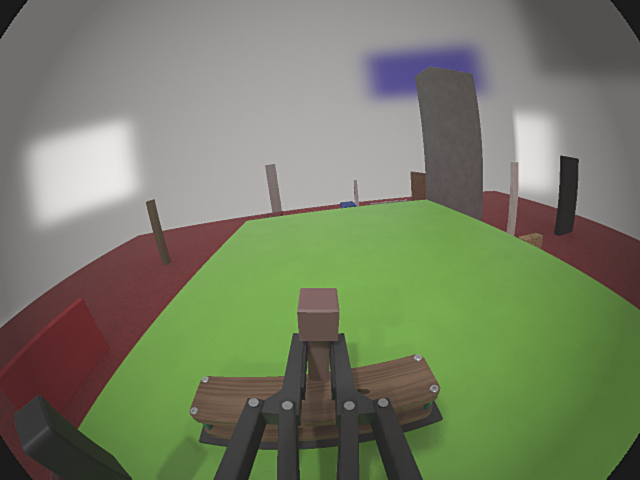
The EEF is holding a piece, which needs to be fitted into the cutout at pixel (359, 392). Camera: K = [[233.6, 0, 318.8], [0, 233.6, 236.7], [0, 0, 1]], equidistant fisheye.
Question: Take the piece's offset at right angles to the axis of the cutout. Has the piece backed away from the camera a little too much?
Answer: Yes
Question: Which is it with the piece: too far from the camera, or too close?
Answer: Too far from the camera, 10.7 mm.
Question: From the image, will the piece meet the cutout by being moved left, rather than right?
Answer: No
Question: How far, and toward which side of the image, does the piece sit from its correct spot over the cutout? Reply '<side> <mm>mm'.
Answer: left 26.6mm
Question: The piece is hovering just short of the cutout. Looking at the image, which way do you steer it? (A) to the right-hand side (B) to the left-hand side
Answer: A
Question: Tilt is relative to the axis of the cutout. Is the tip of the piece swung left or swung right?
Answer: It's swung left.
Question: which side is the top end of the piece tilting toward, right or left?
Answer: right
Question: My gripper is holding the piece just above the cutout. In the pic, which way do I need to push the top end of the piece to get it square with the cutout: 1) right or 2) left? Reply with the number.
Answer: 2
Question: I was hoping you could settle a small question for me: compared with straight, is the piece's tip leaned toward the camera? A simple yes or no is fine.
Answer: No
